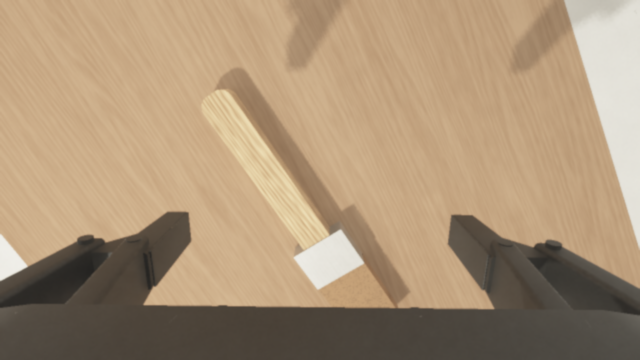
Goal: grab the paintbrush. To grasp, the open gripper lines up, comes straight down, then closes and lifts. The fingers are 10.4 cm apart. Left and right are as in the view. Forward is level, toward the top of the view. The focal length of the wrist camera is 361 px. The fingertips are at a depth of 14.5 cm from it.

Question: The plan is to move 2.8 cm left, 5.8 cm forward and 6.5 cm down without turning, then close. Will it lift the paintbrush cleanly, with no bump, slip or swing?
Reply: No.

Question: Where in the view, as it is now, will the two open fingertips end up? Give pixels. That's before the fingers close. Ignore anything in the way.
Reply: (168, 75) and (365, 77)

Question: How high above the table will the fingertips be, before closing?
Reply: 0.7 cm

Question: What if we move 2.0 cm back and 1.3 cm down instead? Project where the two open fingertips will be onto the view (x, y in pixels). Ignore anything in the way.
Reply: (205, 255) and (434, 258)

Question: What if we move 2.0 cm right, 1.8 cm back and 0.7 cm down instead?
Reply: (247, 258) and (486, 261)

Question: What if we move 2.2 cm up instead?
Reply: (167, 252) and (471, 256)

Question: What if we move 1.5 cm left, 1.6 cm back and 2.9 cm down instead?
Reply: (183, 233) and (395, 235)
